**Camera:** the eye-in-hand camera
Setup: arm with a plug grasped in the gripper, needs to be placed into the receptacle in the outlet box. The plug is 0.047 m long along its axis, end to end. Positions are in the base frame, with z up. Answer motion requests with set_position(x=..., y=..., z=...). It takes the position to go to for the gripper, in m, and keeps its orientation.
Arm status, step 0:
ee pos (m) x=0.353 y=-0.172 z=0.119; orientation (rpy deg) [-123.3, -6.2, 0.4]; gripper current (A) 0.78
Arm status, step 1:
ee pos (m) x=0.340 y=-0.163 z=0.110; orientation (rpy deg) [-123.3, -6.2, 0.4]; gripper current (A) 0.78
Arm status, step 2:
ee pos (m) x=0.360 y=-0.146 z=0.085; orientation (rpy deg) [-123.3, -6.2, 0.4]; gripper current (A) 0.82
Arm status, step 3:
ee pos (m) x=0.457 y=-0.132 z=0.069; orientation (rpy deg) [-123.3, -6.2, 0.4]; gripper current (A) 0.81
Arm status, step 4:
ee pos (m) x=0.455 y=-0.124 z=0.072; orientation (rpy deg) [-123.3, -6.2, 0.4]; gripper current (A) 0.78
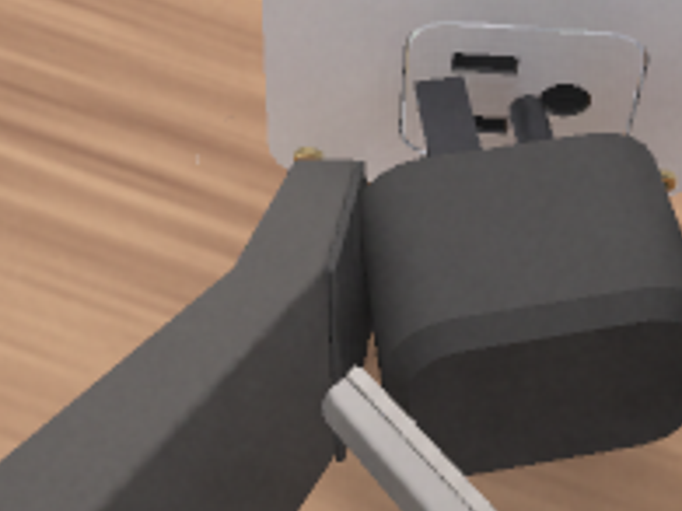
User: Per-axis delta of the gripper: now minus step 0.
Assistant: x=0.102 y=0.048 z=-0.047
